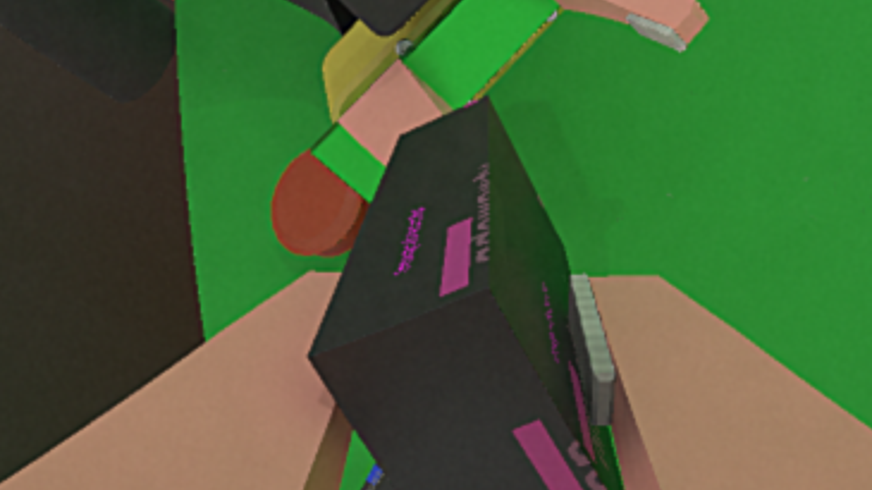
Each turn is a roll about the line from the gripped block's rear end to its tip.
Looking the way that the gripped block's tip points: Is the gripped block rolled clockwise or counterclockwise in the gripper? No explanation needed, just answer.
Counterclockwise
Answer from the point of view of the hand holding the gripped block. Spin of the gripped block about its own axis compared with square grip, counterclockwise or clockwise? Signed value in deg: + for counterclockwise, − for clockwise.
26
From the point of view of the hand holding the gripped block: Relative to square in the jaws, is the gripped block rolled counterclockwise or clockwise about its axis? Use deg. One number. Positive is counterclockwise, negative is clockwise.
26
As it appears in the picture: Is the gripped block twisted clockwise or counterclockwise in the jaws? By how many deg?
Counterclockwise, 26°
